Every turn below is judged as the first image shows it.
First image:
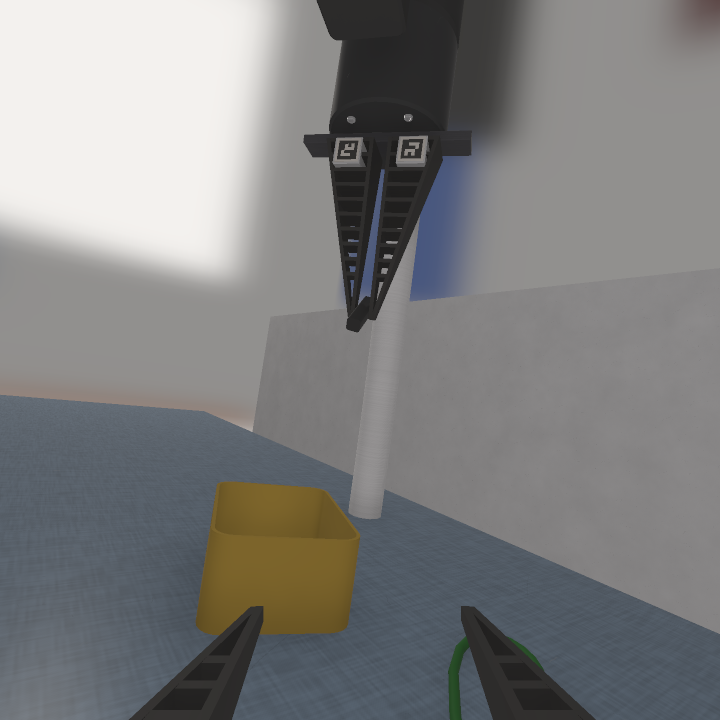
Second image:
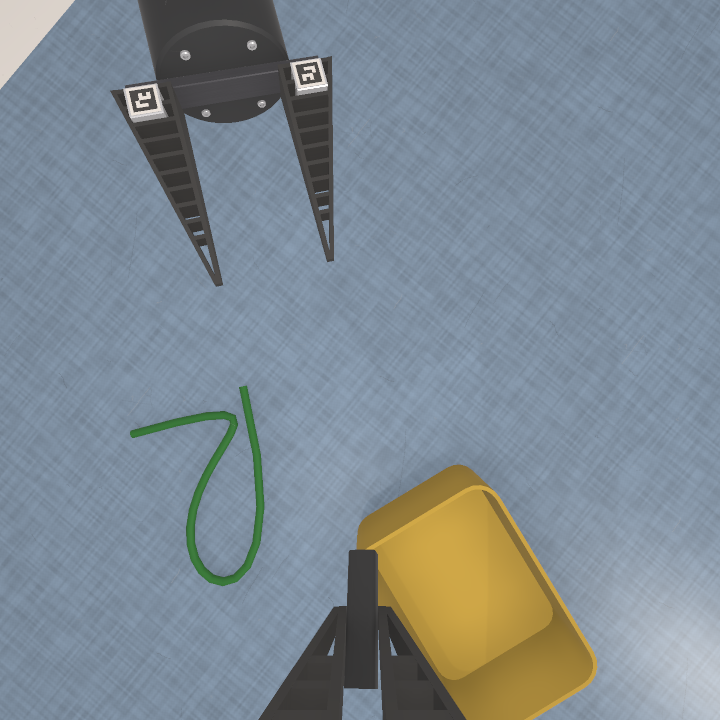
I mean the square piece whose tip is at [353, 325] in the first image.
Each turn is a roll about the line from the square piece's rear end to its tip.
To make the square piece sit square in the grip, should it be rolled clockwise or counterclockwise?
counterclockwise
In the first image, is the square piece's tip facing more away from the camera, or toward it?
toward
